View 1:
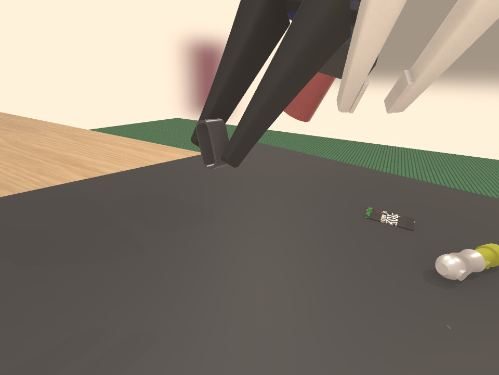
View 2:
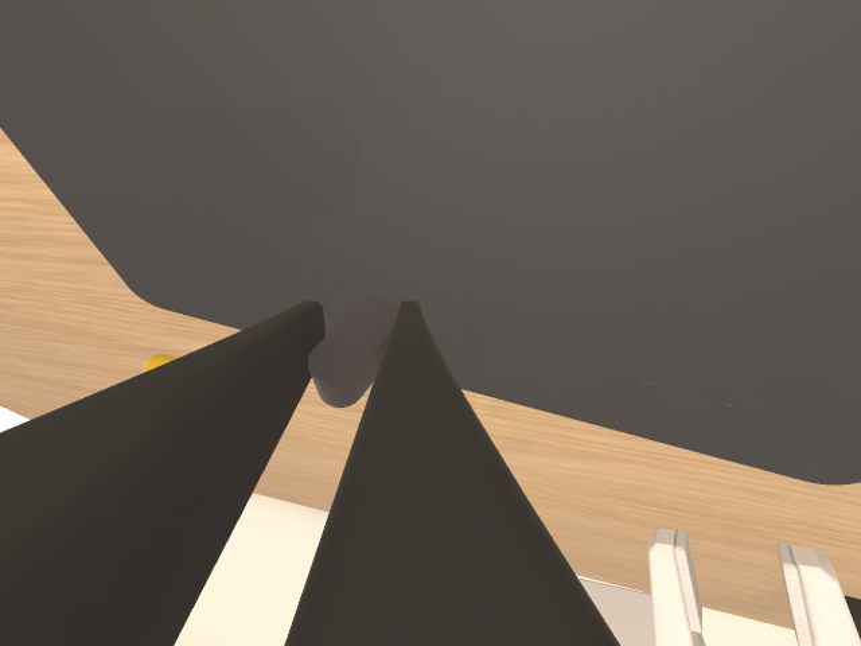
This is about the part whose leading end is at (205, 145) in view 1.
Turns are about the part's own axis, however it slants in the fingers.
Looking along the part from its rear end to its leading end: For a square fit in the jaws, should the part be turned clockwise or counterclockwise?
Counterclockwise
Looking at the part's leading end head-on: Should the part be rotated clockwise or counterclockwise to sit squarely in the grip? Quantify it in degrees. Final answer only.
Clockwise, 30.8°
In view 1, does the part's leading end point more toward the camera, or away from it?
Toward
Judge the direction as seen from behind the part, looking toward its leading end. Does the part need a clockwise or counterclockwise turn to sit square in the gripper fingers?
Counterclockwise
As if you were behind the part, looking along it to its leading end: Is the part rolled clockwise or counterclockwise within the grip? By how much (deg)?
Clockwise, 30.8°
